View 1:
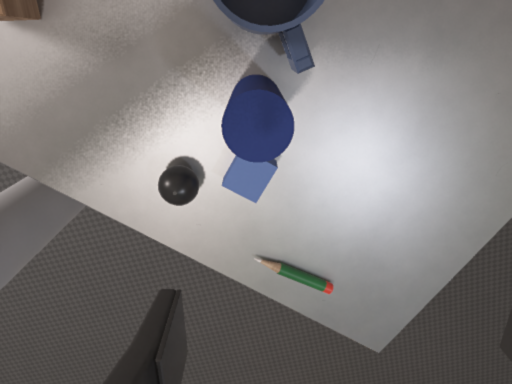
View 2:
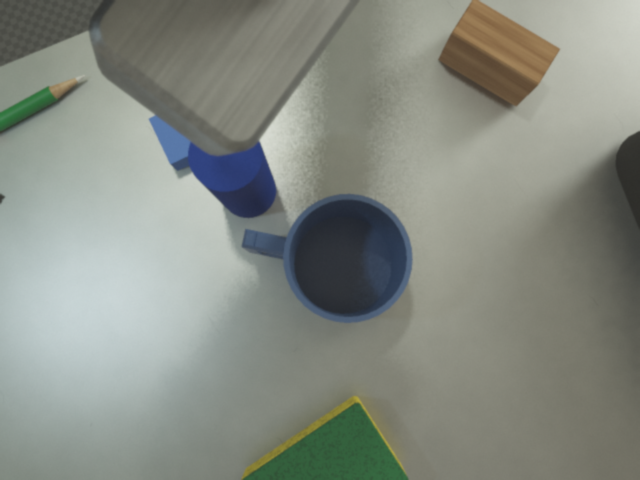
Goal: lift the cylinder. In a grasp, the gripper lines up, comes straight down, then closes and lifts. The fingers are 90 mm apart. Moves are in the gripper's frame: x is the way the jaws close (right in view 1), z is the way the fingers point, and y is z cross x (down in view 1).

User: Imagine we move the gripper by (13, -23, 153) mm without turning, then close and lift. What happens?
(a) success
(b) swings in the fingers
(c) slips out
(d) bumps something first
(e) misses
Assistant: d

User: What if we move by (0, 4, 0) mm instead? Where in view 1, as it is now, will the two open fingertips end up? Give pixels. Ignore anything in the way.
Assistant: (186, 331) and (504, 326)

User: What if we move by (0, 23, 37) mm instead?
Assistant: (205, 302) and (433, 298)

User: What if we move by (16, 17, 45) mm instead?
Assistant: (245, 276) and (465, 272)

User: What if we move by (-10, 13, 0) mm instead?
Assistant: (153, 357) and (461, 353)
